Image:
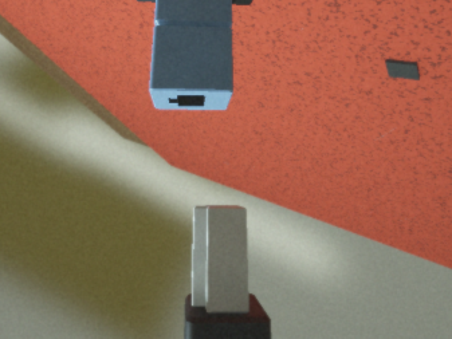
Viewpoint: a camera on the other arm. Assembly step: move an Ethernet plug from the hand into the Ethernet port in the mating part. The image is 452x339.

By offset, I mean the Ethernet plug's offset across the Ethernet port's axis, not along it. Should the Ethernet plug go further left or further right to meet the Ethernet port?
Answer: left
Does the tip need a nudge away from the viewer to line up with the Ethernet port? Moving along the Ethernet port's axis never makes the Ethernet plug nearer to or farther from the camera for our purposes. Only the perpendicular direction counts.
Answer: yes
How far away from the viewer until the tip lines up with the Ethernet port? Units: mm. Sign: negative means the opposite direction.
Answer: 19
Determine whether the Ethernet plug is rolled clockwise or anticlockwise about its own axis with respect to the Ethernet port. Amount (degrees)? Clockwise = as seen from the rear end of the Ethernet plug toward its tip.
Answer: clockwise, 1°
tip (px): [224, 206]
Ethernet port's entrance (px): [191, 101]
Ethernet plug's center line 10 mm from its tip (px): [224, 269]
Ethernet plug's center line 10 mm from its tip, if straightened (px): [224, 269]
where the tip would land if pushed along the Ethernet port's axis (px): [223, 79]
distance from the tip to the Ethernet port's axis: 20 mm
